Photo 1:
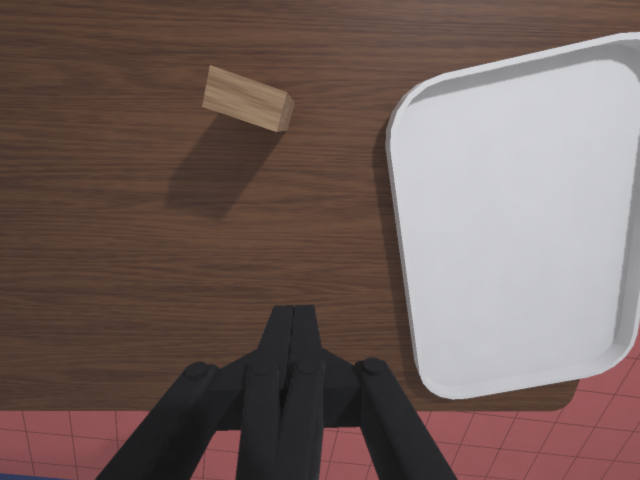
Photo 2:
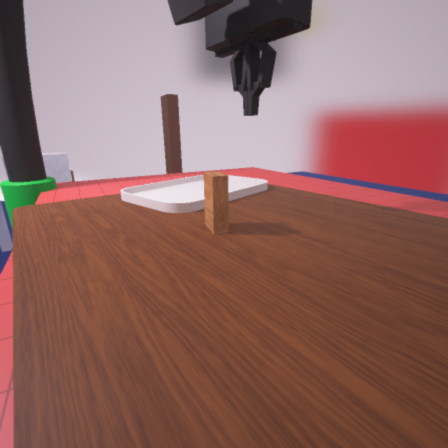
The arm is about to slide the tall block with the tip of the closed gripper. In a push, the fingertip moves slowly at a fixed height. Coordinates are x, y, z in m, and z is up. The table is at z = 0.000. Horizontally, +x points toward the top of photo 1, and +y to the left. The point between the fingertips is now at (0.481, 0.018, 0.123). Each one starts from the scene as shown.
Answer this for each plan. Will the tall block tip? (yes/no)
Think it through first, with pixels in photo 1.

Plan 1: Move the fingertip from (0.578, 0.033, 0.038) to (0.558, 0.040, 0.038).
Center of mass: (256, 104)
Path: (268, 47) to (257, 93)
The push is 0.038 m up, and the edge of the base is 0.009 m past the center of mass.
Tipping takes table friction over about 0.2, and most tables have more.
Answer: yes

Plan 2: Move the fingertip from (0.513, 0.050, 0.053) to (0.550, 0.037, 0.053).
Center of mass: (256, 104)
Path: (239, 188) to (258, 108)
The push is 0.053 m up, and the edge of the base is 0.009 m past the center of mass.
Tipping takes table friction over about 0.2, and most tables have more.
Answer: yes
